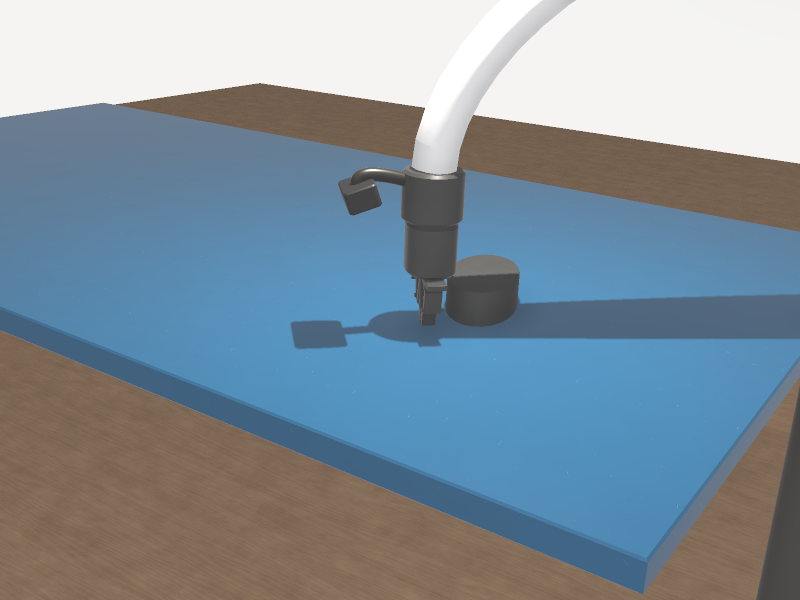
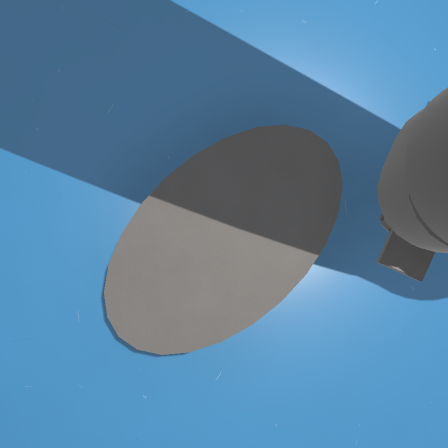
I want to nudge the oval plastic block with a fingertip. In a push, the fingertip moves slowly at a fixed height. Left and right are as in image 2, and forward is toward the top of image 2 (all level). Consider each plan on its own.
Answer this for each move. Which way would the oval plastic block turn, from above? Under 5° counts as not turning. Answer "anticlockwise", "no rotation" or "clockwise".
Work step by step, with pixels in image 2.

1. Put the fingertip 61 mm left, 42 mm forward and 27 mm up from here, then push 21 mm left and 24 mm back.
Center of mass: (223, 239)
Path: (294, 96) to (250, 145)
Looking along the push, its line passes 20 mm right of the center of mass.
The fingertip meets that side 47° from head-on, so it slides along it, and the force ends up near the center of mass.
Answer: no rotation

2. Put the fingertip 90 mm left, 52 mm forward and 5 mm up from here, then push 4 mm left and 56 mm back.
Center of mass: (223, 239)
Path: (234, 84) to (226, 193)
The line of the push goes through the center of mass.
That leaves almost no lever to turn it.
Answer: no rotation
